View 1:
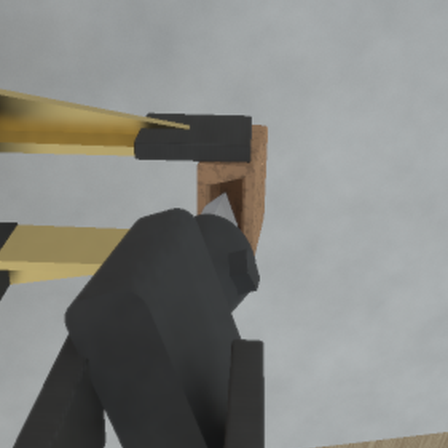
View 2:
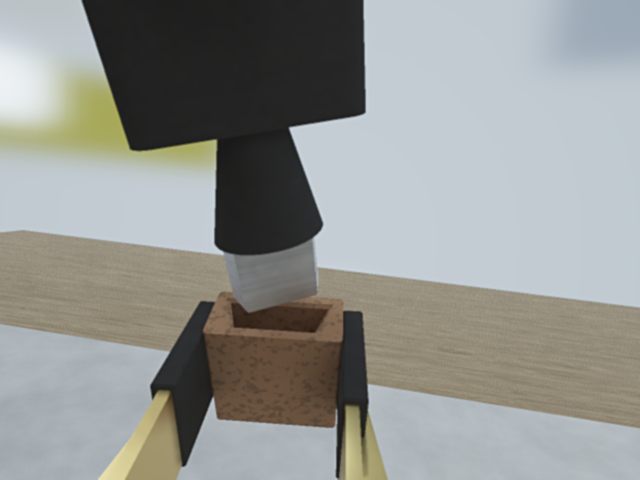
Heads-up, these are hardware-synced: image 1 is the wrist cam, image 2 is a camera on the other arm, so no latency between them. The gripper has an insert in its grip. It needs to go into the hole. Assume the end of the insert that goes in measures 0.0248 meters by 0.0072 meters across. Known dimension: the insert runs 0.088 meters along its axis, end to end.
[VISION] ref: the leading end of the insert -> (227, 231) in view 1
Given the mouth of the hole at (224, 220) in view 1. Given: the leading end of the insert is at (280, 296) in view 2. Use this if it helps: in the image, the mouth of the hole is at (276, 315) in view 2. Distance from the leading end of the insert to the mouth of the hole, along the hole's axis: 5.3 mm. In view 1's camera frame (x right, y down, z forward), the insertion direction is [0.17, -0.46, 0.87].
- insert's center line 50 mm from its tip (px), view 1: (194, 312)
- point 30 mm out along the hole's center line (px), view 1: (206, 271)
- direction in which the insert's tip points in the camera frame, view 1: [0.17, -0.36, 0.92]
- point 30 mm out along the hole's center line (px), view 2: (274, 221)
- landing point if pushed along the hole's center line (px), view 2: (280, 310)
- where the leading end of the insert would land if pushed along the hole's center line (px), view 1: (230, 222)
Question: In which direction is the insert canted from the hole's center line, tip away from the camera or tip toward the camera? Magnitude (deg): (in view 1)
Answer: away, 6°
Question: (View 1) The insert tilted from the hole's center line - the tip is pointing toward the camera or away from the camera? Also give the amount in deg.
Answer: away, 6°
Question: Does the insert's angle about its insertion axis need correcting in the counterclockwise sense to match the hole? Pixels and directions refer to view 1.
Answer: No.
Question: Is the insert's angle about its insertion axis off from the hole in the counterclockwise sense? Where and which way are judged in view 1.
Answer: Yes.
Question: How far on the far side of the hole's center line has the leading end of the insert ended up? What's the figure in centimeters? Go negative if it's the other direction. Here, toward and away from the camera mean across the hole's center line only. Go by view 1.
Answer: 0.0
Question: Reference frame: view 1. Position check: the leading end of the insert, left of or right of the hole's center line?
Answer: right
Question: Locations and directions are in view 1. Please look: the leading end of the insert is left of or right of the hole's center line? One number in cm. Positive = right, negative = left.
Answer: 0.2
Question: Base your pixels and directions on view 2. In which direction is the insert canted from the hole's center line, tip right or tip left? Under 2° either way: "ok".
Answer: right
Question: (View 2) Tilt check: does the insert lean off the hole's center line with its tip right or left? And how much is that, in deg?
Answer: right, 6°
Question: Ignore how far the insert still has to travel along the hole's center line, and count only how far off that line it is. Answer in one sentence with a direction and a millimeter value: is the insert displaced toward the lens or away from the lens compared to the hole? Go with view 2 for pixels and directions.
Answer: It is displaced 2 mm away from the lens.
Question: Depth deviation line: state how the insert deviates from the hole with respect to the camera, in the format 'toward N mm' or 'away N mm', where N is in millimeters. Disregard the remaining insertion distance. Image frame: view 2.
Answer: away 2 mm
